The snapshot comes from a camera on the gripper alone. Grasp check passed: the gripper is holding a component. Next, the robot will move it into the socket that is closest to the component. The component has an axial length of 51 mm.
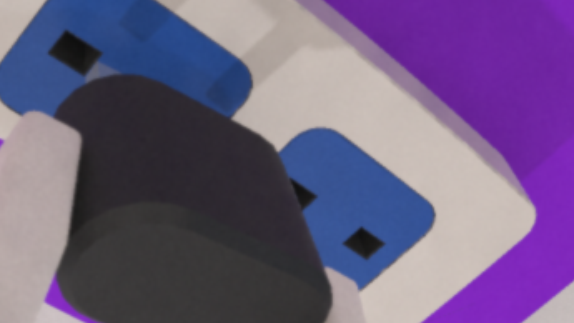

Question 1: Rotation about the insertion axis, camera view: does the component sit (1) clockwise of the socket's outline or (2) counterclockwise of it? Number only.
2
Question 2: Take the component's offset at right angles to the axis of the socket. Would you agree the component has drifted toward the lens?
No
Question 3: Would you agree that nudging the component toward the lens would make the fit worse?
No
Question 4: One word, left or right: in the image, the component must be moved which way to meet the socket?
left
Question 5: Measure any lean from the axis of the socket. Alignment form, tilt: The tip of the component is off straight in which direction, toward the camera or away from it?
The tip is off straight by 3° toward the camera.
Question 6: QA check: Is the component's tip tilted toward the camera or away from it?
The tip is tilted 3° toward the camera.
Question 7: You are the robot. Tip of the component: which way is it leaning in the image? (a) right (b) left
b
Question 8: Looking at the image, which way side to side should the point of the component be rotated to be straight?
Right
